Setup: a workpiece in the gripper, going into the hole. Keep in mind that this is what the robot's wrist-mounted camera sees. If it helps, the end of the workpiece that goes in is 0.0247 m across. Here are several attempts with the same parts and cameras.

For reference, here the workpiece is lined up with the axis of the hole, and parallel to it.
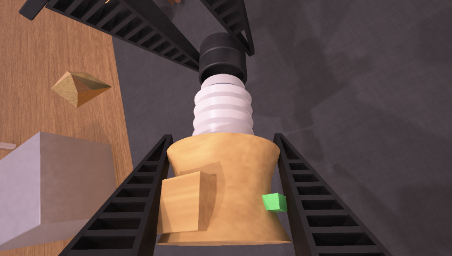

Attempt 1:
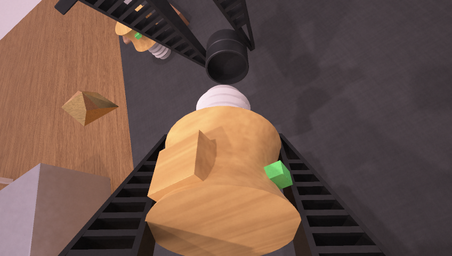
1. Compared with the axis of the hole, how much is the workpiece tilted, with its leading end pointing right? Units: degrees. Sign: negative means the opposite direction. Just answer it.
0
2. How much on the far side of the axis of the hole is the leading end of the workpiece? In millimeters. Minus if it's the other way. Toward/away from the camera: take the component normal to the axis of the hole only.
+5.9
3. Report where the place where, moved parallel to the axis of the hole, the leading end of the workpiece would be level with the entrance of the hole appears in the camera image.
(223, 75)

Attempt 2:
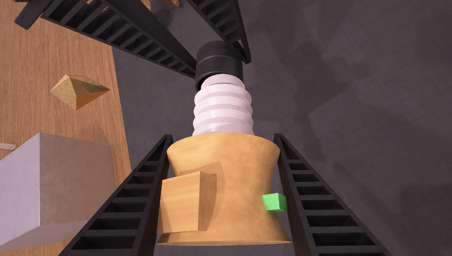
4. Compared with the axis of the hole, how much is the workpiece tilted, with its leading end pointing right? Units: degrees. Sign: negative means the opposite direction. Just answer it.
0
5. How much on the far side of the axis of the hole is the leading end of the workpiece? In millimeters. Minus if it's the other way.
-2.1
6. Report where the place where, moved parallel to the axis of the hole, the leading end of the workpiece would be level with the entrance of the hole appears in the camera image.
(222, 85)

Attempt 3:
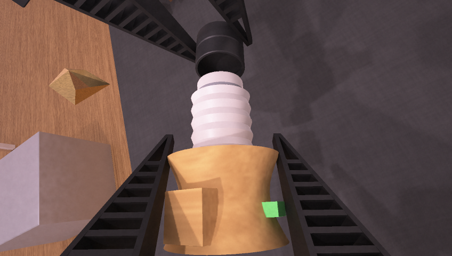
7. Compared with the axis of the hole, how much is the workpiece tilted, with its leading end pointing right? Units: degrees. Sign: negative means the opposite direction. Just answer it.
-2
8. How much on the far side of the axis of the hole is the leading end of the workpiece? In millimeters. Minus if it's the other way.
-0.1
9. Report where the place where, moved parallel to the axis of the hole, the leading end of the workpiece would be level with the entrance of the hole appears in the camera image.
(219, 69)

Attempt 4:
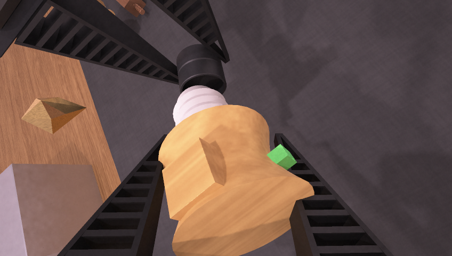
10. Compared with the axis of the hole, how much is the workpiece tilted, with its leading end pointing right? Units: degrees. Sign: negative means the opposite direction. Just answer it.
-8
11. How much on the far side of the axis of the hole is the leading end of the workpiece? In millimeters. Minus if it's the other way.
+3.8
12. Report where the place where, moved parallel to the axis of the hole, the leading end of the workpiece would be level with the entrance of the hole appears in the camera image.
(195, 94)
